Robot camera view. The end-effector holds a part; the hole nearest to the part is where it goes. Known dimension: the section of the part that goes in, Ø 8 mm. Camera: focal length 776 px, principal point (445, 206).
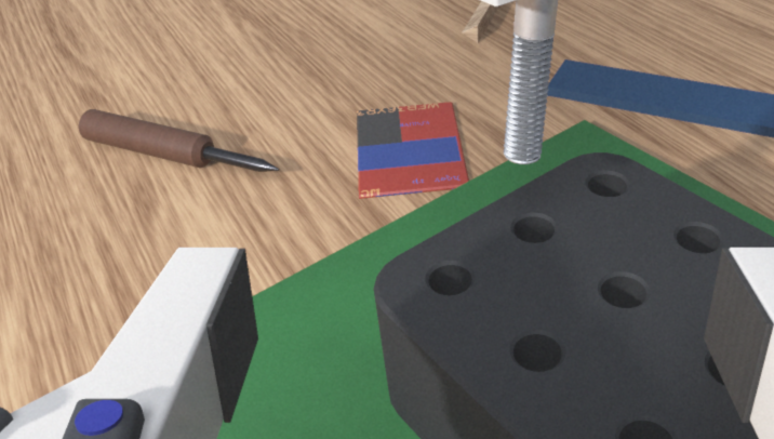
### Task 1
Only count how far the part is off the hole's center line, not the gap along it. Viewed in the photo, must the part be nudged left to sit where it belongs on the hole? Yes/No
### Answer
No
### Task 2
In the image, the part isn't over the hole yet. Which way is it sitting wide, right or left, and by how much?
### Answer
Left, 2.9 mm
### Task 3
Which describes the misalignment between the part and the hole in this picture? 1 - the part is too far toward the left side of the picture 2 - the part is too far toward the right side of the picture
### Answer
1
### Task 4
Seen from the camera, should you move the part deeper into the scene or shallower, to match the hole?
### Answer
Shallower
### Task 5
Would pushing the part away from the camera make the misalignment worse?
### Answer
Yes
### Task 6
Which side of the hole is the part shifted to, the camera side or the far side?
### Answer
The far side, 1.5 mm.
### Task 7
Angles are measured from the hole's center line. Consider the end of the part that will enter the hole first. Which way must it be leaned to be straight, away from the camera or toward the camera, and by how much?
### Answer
Away from the camera, 5.4°
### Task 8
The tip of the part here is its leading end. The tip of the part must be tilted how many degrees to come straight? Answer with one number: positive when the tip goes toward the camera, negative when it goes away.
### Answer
-5.4°
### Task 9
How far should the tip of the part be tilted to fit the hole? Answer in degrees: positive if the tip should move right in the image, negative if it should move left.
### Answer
+3.8°
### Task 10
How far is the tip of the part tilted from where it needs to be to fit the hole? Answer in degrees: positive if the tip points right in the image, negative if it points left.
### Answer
-3.8°
